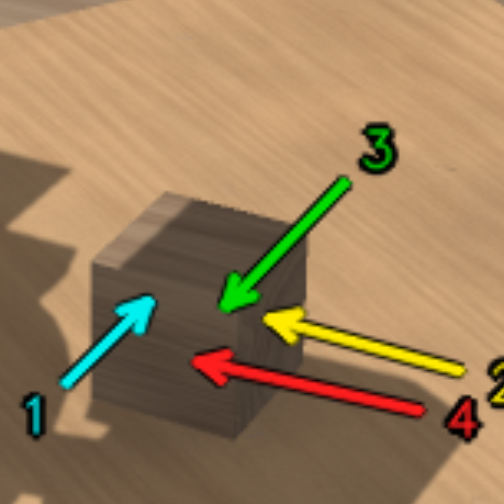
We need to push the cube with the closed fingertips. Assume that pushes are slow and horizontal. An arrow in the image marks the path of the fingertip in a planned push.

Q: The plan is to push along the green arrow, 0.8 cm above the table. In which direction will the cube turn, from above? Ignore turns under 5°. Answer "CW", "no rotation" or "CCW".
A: no rotation
